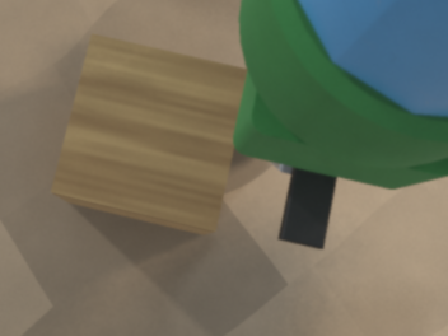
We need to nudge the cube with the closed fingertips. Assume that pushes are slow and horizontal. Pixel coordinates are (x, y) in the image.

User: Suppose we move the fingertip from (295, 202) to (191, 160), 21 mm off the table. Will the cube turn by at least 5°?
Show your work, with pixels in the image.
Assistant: In the image, it goes mostly left.
The center of mass is at (151, 142).
The push's line passes through the center of mass.
Pushing left, through the center of mass, slides it with almost no turn.
Answer: No.
